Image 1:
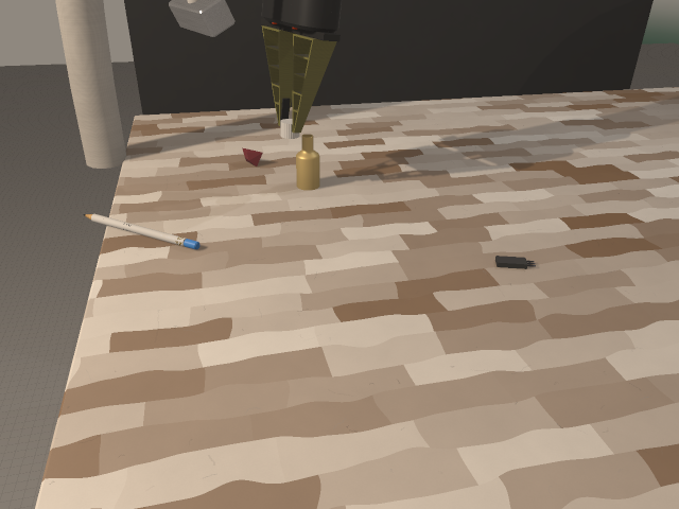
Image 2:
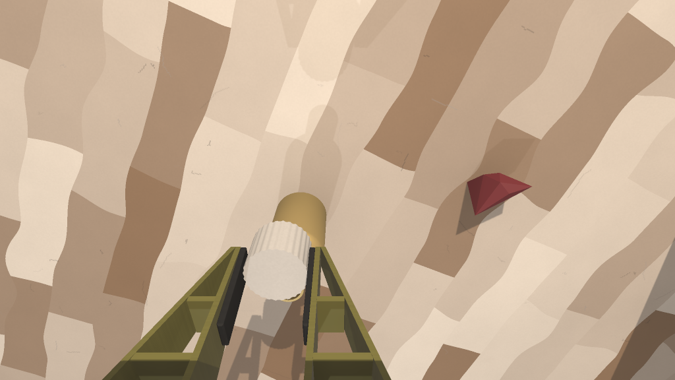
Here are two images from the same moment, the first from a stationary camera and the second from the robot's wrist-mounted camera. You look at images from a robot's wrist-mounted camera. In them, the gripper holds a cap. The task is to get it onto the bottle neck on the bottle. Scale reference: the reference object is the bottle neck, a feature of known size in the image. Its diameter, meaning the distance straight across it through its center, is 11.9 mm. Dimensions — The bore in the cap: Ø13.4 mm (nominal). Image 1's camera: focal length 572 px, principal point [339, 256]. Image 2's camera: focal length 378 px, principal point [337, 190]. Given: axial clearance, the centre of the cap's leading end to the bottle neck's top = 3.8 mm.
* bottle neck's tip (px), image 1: [307, 135]
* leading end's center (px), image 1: [290, 135]
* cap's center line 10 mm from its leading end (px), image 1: [290, 126]
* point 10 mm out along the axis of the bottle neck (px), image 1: [307, 126]
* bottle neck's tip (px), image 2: [287, 289]
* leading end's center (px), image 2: [282, 245]
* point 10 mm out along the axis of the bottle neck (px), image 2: [284, 309]
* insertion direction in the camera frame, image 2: [0.00, -0.42, 0.91]
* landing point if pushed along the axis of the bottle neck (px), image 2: [283, 239]
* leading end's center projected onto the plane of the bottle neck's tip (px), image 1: [290, 139]

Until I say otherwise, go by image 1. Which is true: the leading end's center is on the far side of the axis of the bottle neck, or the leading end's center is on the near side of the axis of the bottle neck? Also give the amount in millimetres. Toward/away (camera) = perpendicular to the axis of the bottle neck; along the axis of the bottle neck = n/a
near side, 11.6 mm

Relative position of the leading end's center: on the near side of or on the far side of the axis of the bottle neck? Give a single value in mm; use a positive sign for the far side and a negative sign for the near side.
-11.6

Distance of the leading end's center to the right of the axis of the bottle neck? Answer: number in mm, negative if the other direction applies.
-17.4

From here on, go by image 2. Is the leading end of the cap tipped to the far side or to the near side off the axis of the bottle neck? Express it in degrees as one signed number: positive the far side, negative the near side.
-3

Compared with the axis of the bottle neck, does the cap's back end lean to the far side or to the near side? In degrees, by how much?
far side, 3°
